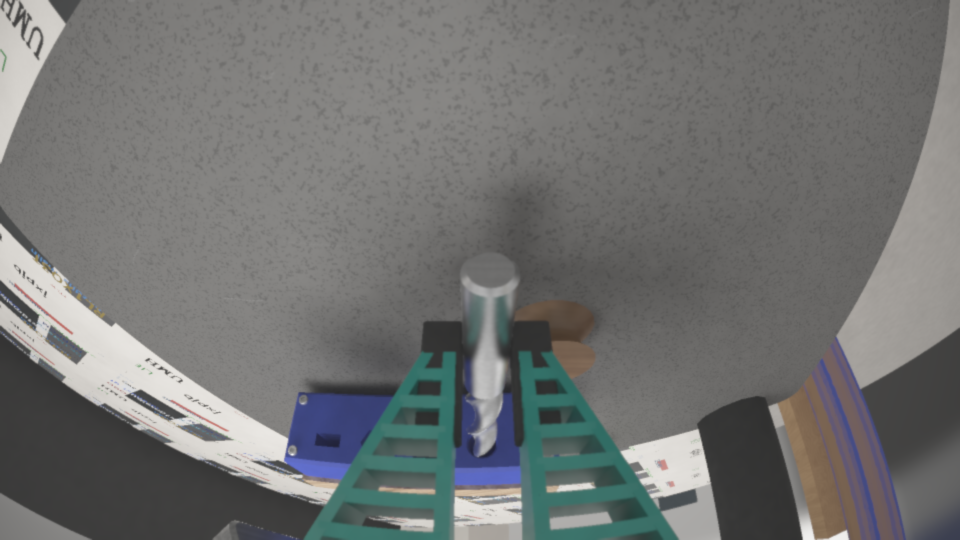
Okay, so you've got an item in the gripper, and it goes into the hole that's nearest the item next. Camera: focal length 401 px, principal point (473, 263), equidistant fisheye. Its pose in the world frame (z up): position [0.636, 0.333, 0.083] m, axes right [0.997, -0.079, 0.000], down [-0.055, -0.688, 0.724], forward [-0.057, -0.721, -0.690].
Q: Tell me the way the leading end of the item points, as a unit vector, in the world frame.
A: [-0.08, -1.00, 0.00]
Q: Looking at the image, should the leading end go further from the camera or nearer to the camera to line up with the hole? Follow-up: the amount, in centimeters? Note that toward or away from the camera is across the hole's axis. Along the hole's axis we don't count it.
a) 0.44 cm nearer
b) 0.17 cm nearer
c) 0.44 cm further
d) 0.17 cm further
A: d
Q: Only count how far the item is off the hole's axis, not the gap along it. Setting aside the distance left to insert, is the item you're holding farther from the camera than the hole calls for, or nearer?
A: Nearer
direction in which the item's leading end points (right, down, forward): [0.00, 0.69, 0.72]
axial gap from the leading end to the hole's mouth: 0.54 cm
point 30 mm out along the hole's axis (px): (477, 420)
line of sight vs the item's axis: 18°
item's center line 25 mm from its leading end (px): (482, 424)
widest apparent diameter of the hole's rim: 28 px
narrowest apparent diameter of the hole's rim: 26 px
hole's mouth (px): (482, 444)
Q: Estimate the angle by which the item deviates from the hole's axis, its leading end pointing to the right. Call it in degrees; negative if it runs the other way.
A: -4
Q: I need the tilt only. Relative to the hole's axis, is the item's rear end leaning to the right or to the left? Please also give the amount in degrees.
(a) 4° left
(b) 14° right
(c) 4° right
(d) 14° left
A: c
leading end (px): (481, 444)
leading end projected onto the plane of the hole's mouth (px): (481, 447)
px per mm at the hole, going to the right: 2.3
